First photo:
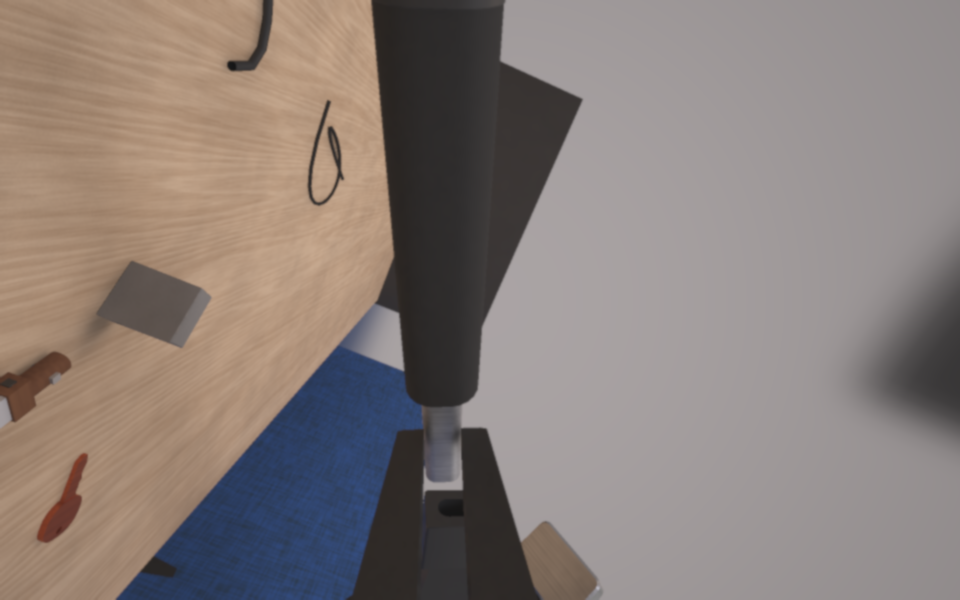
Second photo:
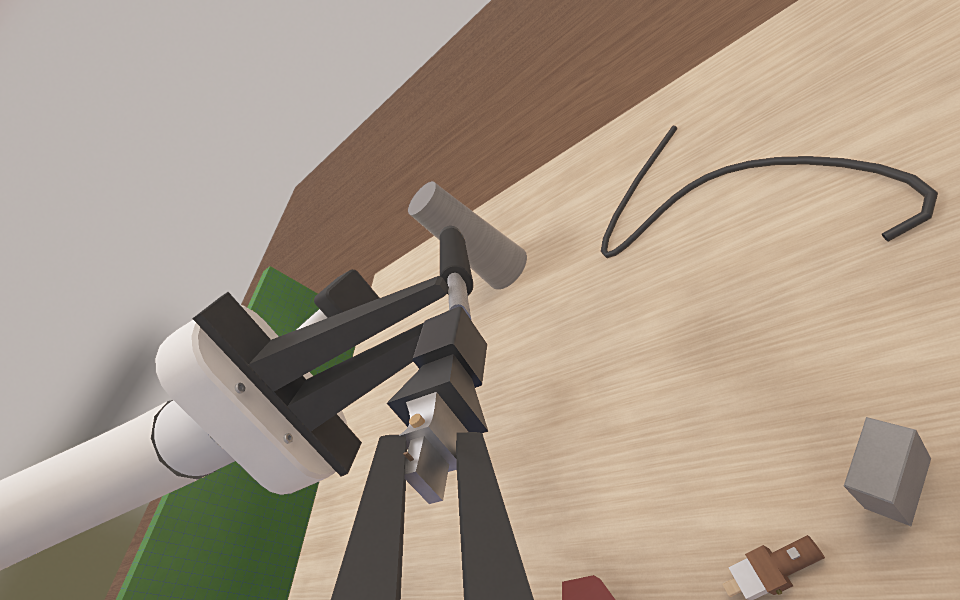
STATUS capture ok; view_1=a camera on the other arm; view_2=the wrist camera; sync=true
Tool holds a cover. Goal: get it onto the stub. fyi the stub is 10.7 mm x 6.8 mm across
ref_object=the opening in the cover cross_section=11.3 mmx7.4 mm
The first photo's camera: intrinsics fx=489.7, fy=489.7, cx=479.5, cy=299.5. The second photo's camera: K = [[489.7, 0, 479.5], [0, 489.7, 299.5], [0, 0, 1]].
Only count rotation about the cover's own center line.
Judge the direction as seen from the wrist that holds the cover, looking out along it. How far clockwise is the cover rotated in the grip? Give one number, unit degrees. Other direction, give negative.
-32.3

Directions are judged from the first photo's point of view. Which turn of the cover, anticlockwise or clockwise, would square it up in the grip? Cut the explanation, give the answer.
anticlockwise

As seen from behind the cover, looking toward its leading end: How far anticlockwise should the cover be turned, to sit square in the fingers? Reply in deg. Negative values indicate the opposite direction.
-32.3

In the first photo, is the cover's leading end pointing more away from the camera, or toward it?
toward

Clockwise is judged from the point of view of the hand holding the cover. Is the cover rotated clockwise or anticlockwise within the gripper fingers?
anticlockwise
